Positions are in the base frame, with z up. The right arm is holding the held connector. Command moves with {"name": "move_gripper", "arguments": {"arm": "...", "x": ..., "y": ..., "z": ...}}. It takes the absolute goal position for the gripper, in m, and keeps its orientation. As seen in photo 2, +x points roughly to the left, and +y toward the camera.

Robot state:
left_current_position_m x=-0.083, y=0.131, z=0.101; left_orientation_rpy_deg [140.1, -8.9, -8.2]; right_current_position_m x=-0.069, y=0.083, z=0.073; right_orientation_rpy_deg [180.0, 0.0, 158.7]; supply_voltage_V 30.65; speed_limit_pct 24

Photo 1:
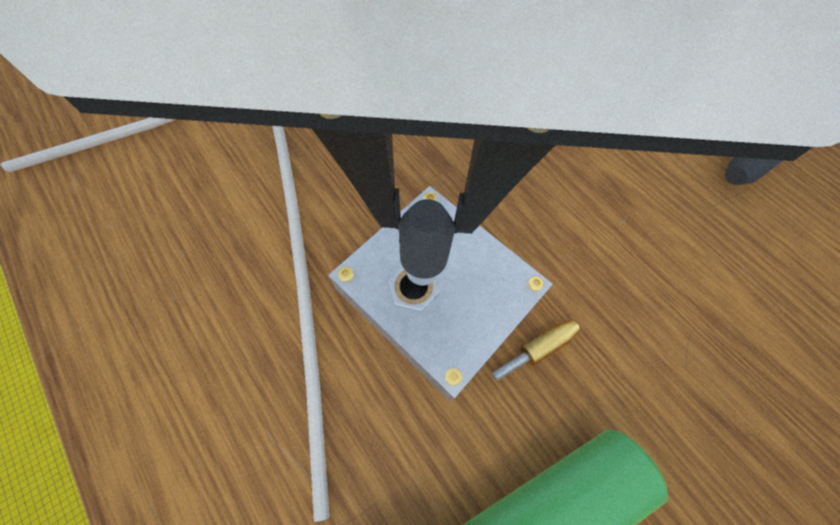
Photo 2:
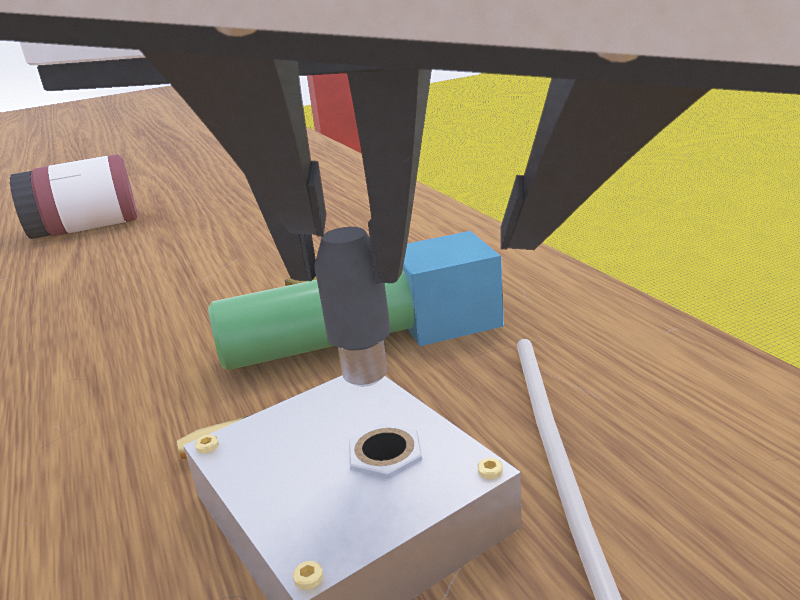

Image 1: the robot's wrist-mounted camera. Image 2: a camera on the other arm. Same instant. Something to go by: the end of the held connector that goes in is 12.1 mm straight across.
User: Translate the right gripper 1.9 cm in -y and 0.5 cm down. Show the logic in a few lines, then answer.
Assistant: Now at x=-0.069, y=0.083, z=0.073
Move by x=0.000, y=-0.019, z=-0.005
x: -0.069 + 0.000 = -0.069
y: 0.083 - 0.019 = 0.064
z: 0.073 - 0.005 = 0.068
=> {"name": "move_gripper", "arguments": {"arm": "right", "x": -0.069, "y": 0.064, "z": 0.068}}
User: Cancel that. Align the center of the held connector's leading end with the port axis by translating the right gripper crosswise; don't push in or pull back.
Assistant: {"name": "move_gripper", "arguments": {"arm": "right", "x": -0.071, "y": 0.086, "z": 0.073}}
